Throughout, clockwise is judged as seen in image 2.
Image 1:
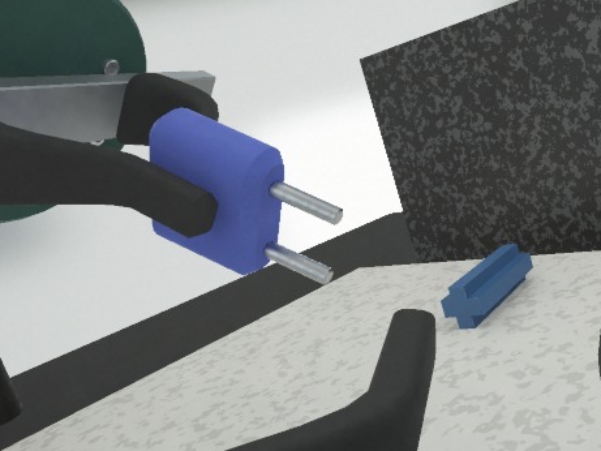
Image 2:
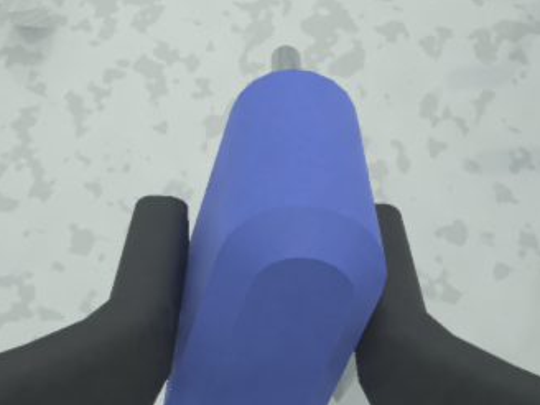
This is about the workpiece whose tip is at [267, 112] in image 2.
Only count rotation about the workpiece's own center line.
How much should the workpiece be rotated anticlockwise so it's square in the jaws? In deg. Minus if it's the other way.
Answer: 15
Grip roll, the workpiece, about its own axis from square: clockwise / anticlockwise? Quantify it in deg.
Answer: clockwise, 15°
